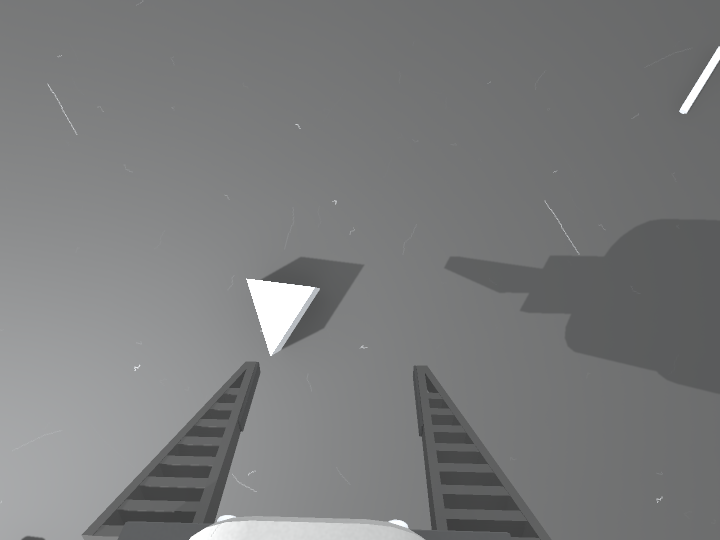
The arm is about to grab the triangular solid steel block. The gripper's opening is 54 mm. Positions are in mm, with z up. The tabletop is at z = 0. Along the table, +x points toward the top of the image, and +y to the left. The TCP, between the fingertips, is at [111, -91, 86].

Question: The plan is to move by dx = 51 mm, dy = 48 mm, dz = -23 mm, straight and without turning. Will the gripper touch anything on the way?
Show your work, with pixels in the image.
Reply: Path of the gripper's tip: [336, 368] to [223, 233]
Height above the table: 86 mm to 63 mm
Nothing is in the way.
Answer: No

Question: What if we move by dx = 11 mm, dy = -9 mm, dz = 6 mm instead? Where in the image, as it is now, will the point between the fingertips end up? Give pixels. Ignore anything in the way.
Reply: [361, 339]

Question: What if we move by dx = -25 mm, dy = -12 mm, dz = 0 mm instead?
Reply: [369, 442]

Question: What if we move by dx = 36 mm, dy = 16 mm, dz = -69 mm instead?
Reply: [313, 276]
